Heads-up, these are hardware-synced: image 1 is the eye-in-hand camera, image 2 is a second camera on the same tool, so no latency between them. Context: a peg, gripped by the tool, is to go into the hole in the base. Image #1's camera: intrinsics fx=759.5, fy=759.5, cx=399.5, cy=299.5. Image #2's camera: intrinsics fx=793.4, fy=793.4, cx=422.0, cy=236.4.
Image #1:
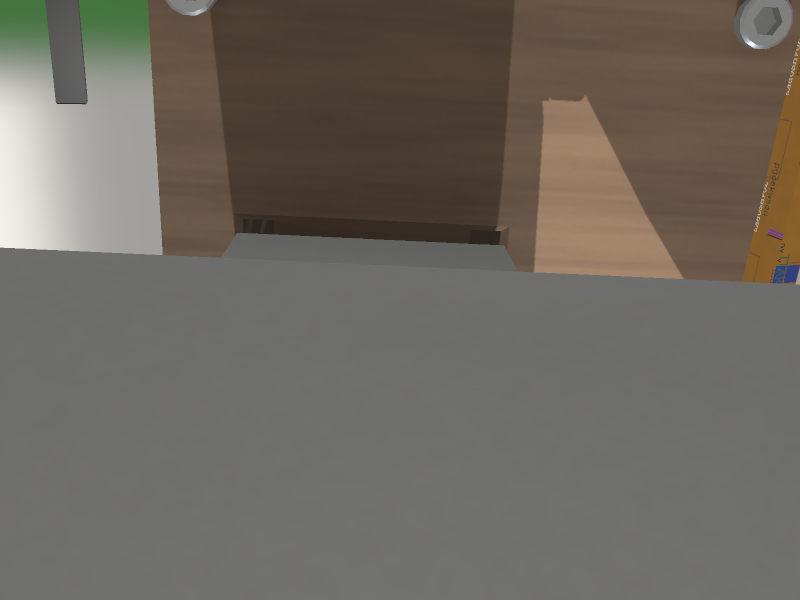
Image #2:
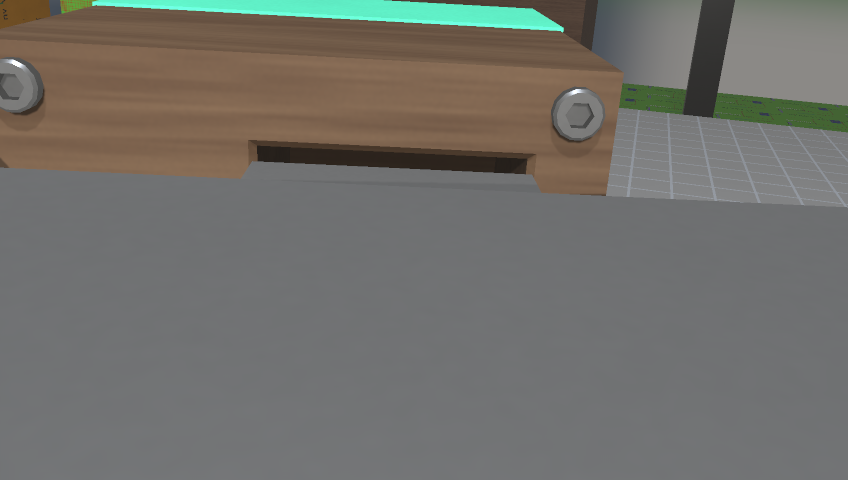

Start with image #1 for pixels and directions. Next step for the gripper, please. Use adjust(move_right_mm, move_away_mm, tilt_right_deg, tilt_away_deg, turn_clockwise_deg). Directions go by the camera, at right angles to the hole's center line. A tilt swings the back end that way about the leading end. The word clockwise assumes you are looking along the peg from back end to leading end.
adjust(0.1, 0.1, 0, 0, 0)
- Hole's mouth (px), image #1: (370, 283)
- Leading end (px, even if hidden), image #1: (369, 292)
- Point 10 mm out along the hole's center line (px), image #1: (369, 309)
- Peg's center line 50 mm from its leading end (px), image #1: (359, 519)
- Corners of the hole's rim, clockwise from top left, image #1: (241, 220), (501, 233), (490, 342), (243, 332)
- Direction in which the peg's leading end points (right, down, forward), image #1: [-0.02, -0.36, 0.93]
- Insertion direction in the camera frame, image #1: [-0.02, -0.36, 0.93]
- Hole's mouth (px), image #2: (390, 213)
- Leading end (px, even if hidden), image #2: (390, 224)
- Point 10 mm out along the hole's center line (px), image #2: (389, 240)
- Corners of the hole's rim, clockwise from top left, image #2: (255, 147), (528, 160), (516, 275), (258, 264)
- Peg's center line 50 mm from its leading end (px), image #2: (380, 458)
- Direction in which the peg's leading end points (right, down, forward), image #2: [-0.02, -0.36, 0.93]
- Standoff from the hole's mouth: 3.9 mm
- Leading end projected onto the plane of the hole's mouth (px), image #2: (391, 214)
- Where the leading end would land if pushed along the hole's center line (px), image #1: (369, 283)
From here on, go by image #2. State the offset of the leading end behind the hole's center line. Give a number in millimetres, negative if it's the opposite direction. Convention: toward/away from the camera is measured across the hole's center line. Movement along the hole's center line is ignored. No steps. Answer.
0.1
